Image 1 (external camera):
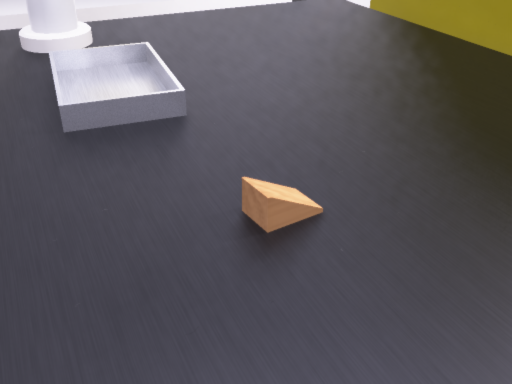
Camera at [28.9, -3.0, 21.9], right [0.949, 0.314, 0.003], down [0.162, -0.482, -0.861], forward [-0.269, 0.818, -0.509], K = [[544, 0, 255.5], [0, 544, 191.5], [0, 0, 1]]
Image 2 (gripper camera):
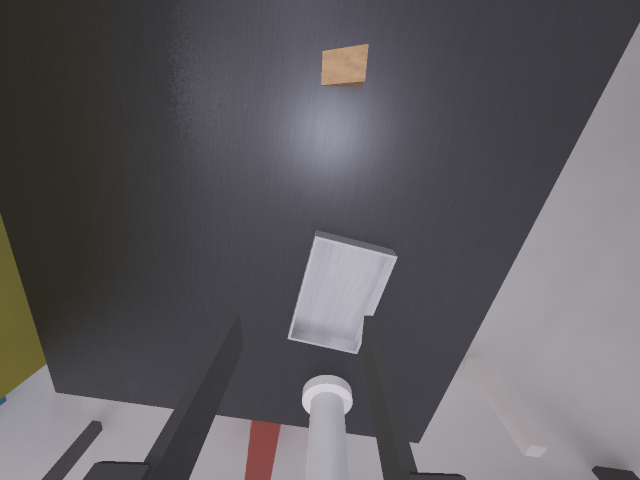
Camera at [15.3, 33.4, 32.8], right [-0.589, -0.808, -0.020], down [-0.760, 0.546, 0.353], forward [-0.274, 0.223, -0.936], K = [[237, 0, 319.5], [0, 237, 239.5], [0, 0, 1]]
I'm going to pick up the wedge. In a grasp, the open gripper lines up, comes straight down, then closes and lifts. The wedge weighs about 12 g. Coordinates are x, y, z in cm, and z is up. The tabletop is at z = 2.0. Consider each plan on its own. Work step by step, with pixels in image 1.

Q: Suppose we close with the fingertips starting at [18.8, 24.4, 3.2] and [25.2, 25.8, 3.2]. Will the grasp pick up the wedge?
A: Open fingertips: [240, 211] and [343, 216]
Their height above the table: 1.2 cm
Way in: clear.
The fingers overlap it by 1.4 cm from their tips.
They meet a corner or a slope.
That's too steep for friction to hold.
Answer: No

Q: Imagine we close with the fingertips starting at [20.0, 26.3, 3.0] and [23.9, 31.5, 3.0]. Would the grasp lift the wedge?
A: Open fingertips: [266, 201] and [339, 175]
Their height above the table: 1.0 cm
Way in: a finger hits the wedge at [252, 179].
Answer: No
